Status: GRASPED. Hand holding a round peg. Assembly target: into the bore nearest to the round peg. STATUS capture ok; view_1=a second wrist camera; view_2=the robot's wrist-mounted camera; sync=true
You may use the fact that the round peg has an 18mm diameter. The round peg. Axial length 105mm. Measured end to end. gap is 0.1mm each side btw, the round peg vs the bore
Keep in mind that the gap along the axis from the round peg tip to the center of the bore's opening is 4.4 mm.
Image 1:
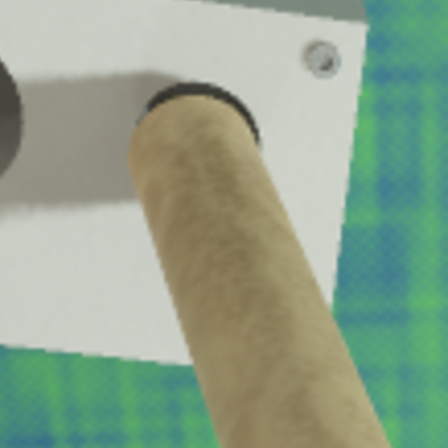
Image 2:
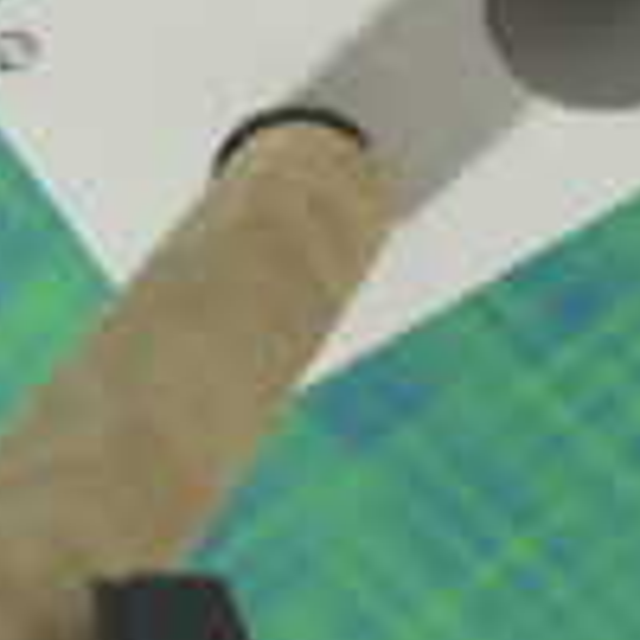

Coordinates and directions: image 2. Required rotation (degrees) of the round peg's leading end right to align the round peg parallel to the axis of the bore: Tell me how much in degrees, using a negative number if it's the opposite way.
-18
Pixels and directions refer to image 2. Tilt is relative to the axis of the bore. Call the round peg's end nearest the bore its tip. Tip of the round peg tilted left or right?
Right
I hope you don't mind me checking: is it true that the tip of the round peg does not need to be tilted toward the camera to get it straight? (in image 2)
No
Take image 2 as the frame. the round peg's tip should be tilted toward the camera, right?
yes
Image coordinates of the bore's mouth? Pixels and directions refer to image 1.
x=197, y=145
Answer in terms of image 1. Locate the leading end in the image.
x=189, y=150
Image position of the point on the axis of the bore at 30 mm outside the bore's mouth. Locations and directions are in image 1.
x=186, y=215
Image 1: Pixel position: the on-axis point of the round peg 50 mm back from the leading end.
x=268, y=356
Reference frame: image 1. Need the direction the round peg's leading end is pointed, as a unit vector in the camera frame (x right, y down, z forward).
[-0.29, -0.67, 0.68]
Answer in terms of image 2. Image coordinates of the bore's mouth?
x=296, y=186
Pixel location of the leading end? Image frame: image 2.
x=309, y=201
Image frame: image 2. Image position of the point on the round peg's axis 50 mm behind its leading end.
x=160, y=402
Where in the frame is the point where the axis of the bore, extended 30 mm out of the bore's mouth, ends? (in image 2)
x=313, y=303
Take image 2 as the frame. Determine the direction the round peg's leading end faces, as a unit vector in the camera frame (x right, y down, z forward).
[0.38, -0.30, 0.87]
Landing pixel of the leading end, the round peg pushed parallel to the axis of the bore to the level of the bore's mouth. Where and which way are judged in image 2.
x=307, y=185
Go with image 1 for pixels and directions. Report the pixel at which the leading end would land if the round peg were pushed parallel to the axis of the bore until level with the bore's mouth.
x=191, y=140
